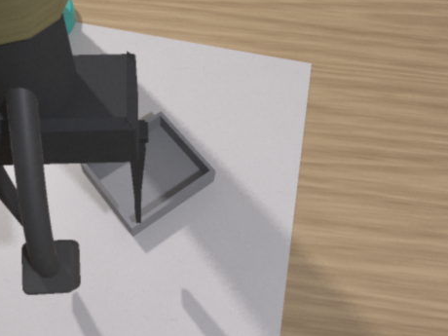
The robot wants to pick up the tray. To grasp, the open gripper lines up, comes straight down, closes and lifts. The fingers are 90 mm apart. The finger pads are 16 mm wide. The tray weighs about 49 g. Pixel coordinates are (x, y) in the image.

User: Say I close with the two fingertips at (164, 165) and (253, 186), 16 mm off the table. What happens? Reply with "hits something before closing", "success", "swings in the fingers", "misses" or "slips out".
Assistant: success
